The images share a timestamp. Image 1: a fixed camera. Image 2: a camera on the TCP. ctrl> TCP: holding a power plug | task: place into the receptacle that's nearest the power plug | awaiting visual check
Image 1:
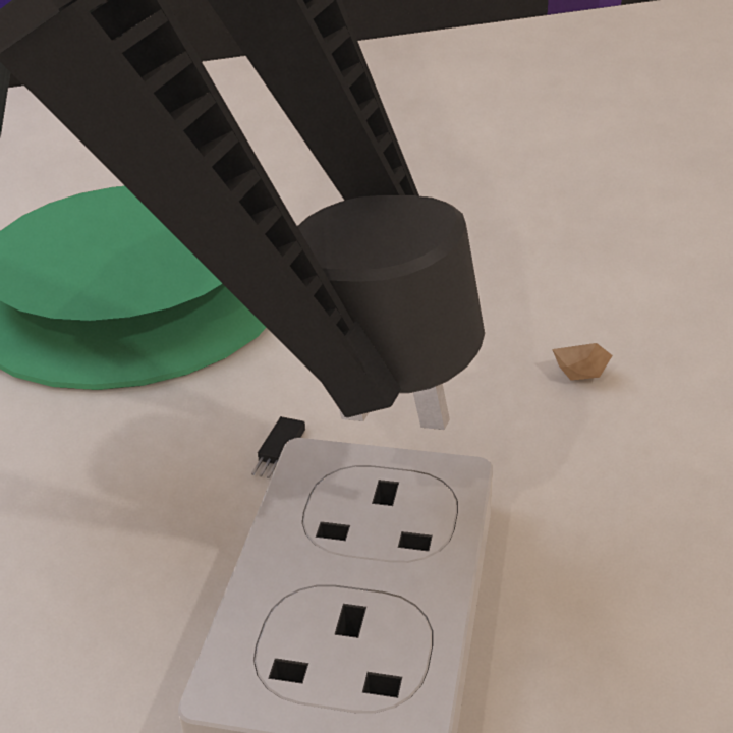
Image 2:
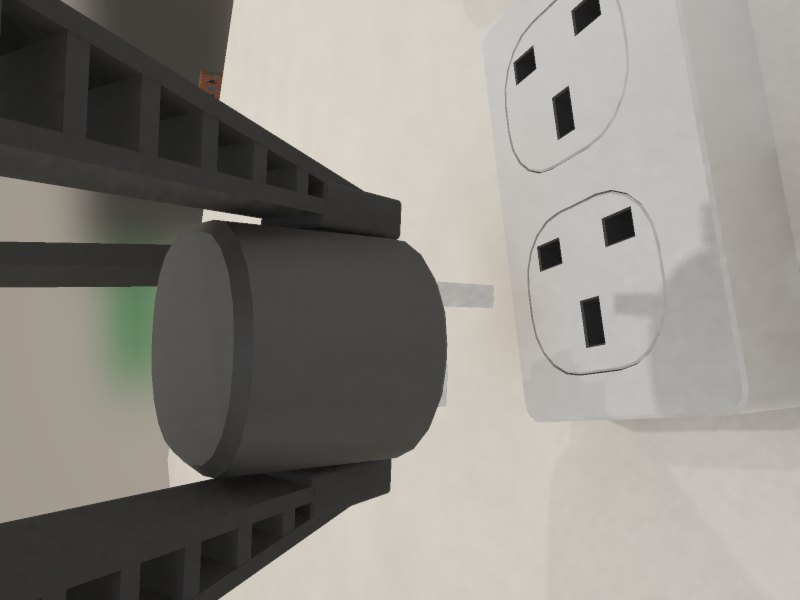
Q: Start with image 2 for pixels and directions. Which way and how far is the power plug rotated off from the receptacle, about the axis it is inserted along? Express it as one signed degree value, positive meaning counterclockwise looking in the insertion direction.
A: -11°

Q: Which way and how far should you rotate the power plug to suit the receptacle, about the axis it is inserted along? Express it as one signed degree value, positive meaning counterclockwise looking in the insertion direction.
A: +11°

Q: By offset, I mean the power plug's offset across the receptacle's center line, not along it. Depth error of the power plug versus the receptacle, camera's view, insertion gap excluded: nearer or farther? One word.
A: farther

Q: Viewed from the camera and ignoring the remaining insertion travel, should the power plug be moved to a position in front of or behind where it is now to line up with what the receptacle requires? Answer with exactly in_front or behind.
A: in_front

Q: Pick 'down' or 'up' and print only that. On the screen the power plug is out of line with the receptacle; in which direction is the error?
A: down

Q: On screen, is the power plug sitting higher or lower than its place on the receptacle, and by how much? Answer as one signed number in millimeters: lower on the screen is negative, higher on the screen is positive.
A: -11 mm

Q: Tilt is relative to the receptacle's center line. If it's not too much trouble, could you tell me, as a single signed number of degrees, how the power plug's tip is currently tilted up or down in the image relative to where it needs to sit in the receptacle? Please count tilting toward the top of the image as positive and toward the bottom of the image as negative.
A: -3°

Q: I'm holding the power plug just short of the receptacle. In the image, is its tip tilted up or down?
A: Down

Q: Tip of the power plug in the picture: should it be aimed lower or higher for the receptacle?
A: higher

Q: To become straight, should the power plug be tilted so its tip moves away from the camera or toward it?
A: It should be tilted so its tip moves toward the camera.
